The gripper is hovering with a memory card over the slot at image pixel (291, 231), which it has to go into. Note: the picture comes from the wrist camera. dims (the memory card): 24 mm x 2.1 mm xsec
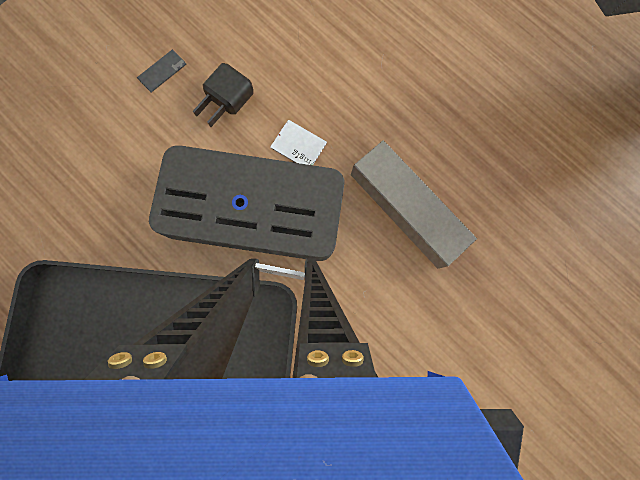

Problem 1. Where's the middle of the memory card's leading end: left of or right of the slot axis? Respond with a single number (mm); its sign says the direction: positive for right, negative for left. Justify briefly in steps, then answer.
Bottom at [282, 274], slot at [291, 231]
Gap along the axis ≈ 17.3 mm
Pushed straight in, it lands at [284, 276]
Its miss has a component of 5.9 px left
Scale that way ≈ 1.63 px/mm
Offset = 5.9 / 1.63 = 3.6 mm
Answer: -3.6

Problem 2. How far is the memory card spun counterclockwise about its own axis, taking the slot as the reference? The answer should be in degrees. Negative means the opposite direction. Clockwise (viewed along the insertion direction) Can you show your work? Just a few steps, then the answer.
Across its bottom, its midline runs from [261, 270] to [303, 278]
Matched to the slot, that would run from [261, 270] to [303, 277]
So it's rolled about 2° clockwise
Answer: -2

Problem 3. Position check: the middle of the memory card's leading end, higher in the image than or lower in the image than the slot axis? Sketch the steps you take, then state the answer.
Bottom at [282, 274], slot at [291, 231]
Gap along the axis ≈ 17.3 mm
Pushed straight in, it lands at [284, 276]
Its miss has a component of 44.6 px down in the image
Scale that way ≈ 1.62 px/mm
Offset = 44.6 / 1.62 = 27.5 mm
Answer: Lower

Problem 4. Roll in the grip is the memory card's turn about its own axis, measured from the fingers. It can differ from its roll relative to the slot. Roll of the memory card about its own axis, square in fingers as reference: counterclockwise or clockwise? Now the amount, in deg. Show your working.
Across its bottom, its midline runs from [261, 270] to [303, 278]
Square in the fingers, that would run from [260, 274] to [303, 274]
So it's rolled about 11° clockwise
Answer: 11° clockwise

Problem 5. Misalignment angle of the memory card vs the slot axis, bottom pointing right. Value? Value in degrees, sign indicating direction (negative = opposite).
-2

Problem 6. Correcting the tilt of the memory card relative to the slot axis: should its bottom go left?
No

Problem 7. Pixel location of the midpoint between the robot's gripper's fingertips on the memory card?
[282, 272]

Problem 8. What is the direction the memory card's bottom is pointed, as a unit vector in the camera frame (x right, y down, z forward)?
[-0.07, 0.15, 0.99]

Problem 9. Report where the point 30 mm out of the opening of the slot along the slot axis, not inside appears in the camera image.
[288, 221]

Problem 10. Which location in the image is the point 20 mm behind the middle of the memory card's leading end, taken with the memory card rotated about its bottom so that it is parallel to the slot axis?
[279, 271]

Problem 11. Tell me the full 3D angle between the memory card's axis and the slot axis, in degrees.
2
